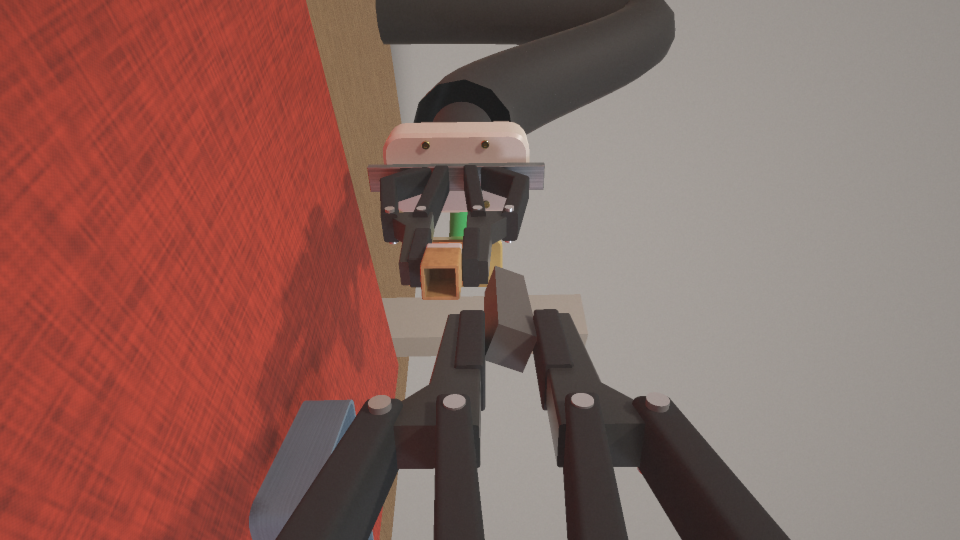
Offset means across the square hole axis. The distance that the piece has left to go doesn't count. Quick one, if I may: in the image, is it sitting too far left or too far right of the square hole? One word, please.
right
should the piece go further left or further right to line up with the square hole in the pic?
further left
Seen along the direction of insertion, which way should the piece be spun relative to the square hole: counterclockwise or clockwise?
It should be spun counterclockwise.
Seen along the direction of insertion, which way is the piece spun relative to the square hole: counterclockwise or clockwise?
It's spun clockwise.
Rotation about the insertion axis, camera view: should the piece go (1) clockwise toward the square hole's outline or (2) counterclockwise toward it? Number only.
2
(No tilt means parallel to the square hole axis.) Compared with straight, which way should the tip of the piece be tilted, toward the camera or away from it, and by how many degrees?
Toward the camera, 5°
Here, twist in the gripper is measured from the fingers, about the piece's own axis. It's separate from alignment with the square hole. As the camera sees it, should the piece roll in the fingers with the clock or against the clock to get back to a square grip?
against the clock
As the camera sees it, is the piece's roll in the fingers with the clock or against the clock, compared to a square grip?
with the clock
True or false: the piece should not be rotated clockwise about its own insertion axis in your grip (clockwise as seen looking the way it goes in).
True
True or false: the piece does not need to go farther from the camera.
False
